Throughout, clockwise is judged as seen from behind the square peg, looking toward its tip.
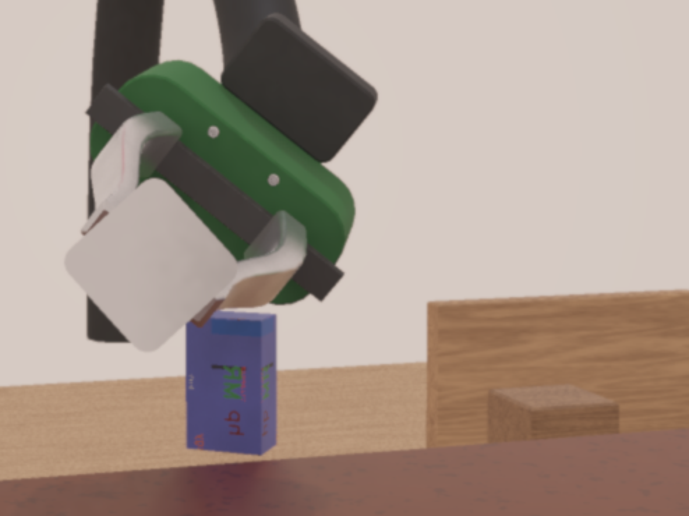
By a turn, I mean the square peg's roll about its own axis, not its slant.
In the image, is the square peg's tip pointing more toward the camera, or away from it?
Toward
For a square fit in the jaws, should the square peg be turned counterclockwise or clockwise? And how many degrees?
9° clockwise
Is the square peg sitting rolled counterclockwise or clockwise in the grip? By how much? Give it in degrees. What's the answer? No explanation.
9° counterclockwise
